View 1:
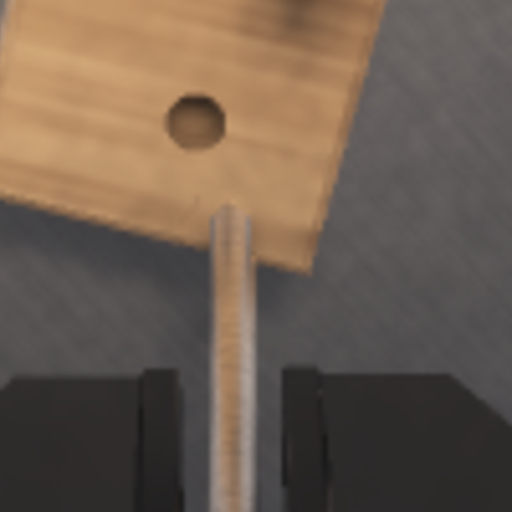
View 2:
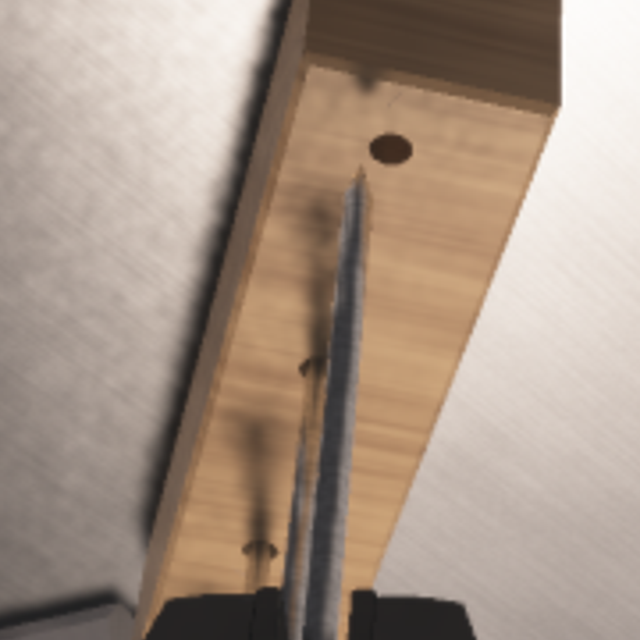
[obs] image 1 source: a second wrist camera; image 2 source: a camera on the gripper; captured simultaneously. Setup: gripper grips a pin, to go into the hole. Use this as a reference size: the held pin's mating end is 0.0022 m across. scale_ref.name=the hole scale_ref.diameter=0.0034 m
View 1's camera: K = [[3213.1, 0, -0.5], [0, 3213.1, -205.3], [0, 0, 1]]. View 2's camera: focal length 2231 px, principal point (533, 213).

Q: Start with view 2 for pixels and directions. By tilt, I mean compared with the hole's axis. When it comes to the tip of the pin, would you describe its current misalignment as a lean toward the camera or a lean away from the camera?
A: Toward
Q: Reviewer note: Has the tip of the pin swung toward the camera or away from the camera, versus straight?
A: The tip has swung 2° toward the camera.
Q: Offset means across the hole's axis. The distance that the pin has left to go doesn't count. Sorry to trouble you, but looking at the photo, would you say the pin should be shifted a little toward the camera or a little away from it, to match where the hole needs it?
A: away
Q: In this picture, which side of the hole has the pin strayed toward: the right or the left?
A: It has strayed toward the left.
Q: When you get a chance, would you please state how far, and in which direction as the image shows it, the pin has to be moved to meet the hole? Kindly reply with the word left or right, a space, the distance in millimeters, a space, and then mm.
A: right 2.1 mm
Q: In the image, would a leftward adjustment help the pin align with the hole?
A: No
